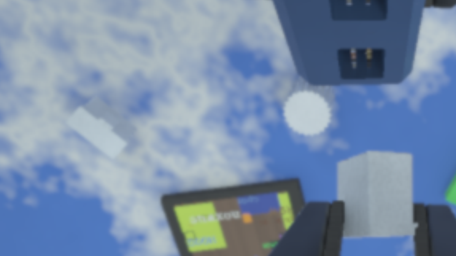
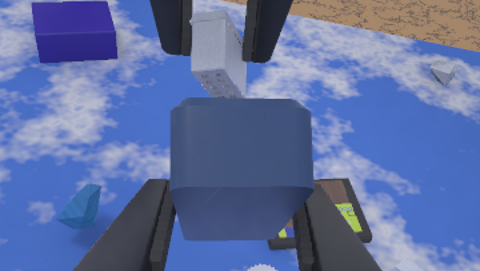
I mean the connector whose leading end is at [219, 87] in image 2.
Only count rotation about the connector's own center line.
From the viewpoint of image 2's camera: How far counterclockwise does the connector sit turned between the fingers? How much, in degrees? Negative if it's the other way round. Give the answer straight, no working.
22

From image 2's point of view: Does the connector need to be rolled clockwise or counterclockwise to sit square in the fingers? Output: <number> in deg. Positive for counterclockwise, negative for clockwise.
-22

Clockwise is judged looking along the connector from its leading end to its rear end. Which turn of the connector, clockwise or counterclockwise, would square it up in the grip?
Clockwise
